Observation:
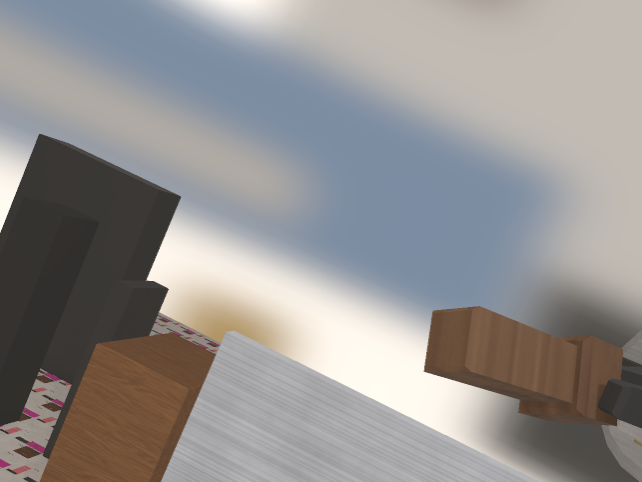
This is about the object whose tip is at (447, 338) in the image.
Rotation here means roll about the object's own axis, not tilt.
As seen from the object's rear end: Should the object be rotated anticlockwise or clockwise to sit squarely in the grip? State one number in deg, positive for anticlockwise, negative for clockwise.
21
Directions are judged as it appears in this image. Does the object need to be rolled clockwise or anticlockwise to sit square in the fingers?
Clockwise
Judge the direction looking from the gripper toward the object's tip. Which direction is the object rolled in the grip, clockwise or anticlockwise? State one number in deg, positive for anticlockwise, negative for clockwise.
-21
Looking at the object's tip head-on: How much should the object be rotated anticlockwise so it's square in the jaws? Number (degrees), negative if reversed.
-21
